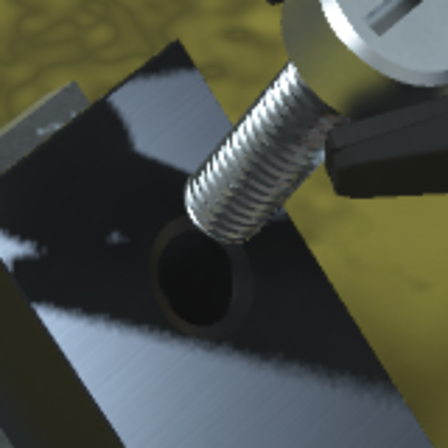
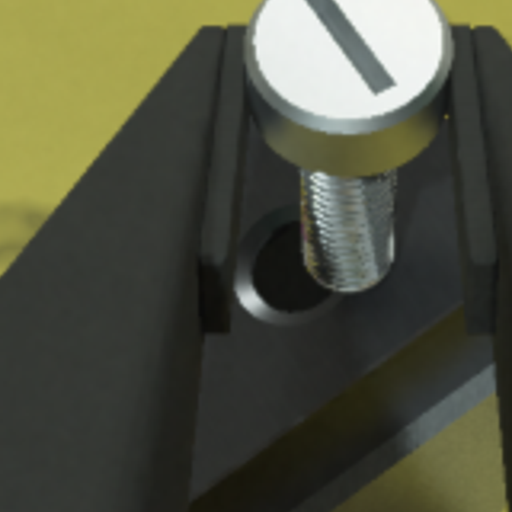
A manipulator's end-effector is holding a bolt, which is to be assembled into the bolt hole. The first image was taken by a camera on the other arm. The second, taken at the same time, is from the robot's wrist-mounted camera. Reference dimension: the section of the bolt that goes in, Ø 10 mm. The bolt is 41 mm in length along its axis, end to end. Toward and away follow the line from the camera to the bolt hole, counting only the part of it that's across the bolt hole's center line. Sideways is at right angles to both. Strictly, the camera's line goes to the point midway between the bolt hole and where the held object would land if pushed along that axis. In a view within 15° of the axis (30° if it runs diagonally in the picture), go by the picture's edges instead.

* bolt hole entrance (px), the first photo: (202, 277)
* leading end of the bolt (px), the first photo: (221, 207)
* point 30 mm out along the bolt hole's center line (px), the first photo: (371, 216)
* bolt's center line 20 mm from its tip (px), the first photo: (306, 111)
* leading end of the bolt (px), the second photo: (348, 253)
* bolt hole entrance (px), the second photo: (294, 263)
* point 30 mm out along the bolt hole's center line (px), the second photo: (197, 148)
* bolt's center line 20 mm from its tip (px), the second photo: (348, 157)
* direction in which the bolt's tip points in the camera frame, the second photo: [-0.02, 0.55, 0.84]
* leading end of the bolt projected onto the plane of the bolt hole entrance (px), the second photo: (357, 265)
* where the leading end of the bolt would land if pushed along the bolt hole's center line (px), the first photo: (203, 214)
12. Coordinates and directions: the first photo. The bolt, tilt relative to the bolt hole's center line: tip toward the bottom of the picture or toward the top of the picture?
down
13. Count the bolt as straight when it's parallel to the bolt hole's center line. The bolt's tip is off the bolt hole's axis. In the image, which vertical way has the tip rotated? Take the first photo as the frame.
Down
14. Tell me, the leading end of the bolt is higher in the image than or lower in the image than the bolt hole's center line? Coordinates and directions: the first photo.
higher
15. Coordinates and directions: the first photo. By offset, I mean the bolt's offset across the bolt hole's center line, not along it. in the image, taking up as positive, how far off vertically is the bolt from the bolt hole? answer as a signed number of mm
+6.6 mm
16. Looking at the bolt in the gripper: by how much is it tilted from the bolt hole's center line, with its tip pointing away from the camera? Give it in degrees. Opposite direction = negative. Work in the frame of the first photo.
0
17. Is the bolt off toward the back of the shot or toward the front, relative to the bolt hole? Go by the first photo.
Toward the back
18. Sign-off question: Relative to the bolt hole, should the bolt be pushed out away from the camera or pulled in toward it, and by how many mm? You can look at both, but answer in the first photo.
In toward the camera, 3.2 mm
